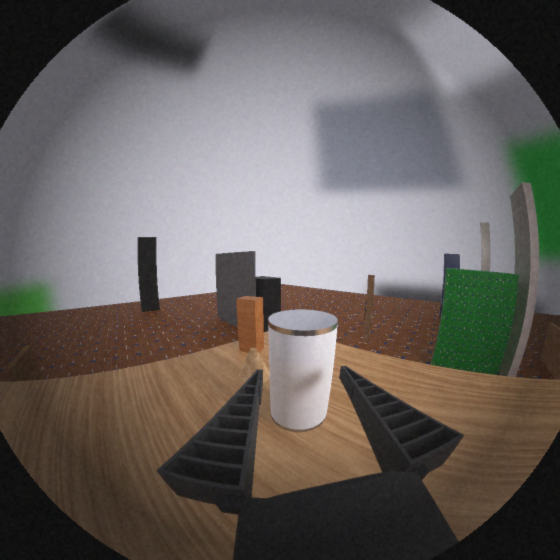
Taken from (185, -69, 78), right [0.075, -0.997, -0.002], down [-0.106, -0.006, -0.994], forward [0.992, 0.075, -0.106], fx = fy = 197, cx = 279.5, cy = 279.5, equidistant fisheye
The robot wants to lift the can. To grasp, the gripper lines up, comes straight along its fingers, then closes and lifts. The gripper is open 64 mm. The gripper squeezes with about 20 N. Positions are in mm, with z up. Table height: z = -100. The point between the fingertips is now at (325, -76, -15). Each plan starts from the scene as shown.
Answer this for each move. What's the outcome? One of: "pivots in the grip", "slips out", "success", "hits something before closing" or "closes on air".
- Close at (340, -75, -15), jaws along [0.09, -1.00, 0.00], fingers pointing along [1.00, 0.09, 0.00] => slips out
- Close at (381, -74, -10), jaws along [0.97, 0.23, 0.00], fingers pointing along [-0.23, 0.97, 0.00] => hits something before closing
